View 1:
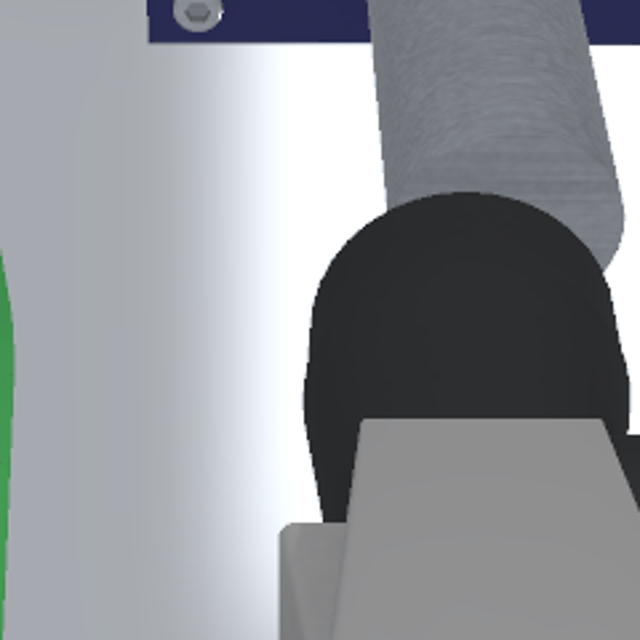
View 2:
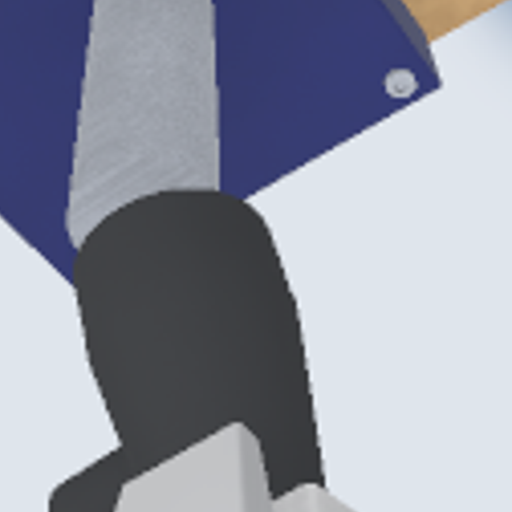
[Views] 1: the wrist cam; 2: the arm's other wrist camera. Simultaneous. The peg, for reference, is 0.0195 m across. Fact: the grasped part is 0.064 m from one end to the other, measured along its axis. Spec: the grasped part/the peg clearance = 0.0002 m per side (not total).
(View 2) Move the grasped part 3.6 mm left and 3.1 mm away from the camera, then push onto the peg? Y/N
No. Swing the grasped part's rear end 12 deg left and 8 deg towards the camera, pivoting on its leading end. Then make that move, and guide it straight on.
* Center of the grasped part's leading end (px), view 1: (461, 330)
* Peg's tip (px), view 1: (506, 231)
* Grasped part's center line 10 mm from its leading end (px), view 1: (465, 393)
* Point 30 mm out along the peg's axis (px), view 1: (547, 491)
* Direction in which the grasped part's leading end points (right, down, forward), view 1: [0.04, -0.55, 0.84]
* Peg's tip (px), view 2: (144, 222)
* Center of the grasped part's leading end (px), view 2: (173, 262)
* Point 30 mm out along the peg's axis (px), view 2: (137, 382)
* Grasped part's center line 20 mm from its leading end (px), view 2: (208, 392)
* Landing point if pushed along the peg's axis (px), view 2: (173, 203)
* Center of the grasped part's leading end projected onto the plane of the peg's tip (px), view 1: (449, 232)
